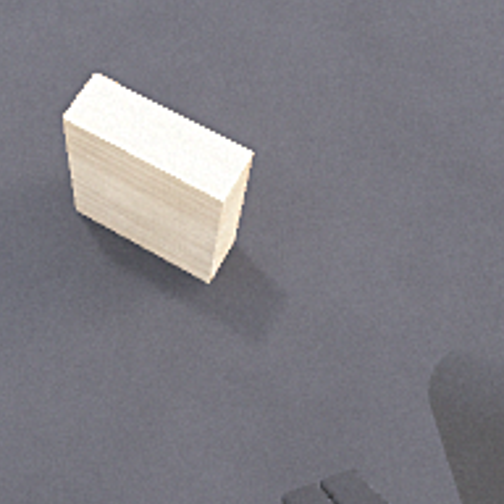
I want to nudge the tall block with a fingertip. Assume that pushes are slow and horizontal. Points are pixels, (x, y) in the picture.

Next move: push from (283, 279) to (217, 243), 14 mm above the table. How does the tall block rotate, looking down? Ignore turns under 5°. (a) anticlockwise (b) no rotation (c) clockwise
b
